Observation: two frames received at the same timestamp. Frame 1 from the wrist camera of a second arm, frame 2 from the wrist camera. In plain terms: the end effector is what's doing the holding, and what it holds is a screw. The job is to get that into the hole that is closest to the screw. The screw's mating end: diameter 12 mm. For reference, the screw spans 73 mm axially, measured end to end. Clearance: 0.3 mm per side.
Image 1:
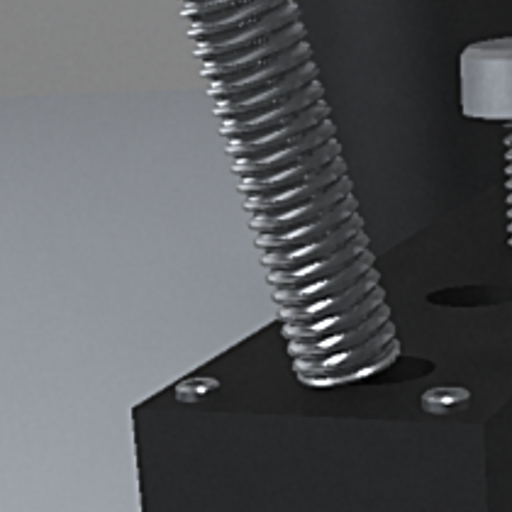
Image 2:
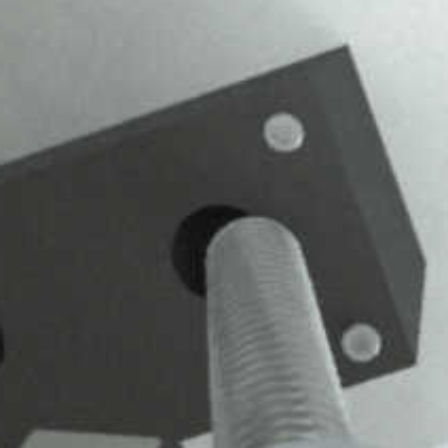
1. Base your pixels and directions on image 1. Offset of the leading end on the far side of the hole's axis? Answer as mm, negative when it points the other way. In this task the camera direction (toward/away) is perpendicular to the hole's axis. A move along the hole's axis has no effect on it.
-3.1
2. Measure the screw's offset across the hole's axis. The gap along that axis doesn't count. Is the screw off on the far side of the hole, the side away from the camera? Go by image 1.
No
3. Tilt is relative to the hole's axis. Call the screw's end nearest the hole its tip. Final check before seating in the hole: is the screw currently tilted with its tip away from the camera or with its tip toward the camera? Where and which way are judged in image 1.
It is tilted with its tip 7° away from the camera.
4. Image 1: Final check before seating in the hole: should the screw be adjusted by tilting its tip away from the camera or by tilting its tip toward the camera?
It should be adjusted by tilting its tip 7° toward the camera.
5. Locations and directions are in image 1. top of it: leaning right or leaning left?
left
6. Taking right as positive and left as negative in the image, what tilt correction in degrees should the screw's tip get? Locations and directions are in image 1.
-12°
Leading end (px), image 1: [349, 365]
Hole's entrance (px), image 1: [378, 369]
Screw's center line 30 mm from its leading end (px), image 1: [269, 108]
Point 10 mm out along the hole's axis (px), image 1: [373, 281]
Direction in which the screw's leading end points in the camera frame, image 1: [0.32, 0.88, 0.36]
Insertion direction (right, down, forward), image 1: [0.09, 0.96, 0.28]
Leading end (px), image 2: [253, 260]
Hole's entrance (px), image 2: [220, 253]
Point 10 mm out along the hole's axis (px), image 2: [202, 277]
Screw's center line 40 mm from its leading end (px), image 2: [279, 420]
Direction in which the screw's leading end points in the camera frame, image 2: [-0.21, -0.21, 0.95]
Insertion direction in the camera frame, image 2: [0.03, -0.13, 0.99]
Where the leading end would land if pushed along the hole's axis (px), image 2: [256, 256]
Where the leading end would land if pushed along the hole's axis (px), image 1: [350, 378]
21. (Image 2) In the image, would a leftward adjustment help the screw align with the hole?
Yes
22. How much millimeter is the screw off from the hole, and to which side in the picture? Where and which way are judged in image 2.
4.4 mm to the right
